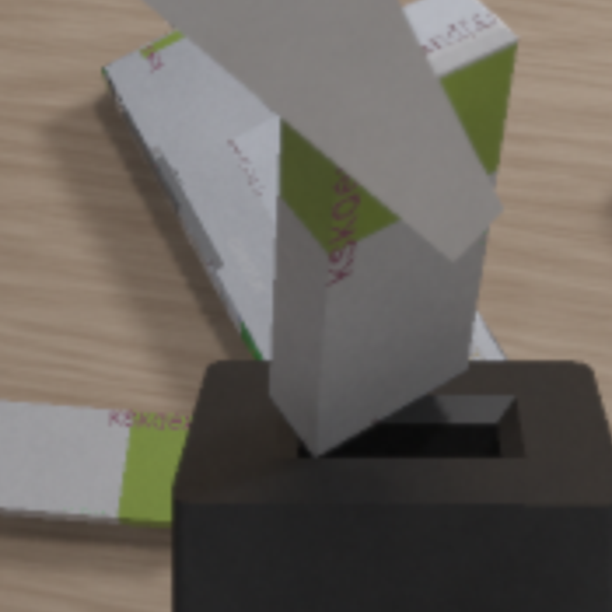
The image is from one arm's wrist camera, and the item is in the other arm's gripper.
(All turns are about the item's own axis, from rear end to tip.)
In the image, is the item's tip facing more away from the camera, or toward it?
away
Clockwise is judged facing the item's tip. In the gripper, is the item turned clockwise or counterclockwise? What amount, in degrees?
6.7° clockwise
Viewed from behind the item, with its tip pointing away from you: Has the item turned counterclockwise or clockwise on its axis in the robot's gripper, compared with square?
counterclockwise
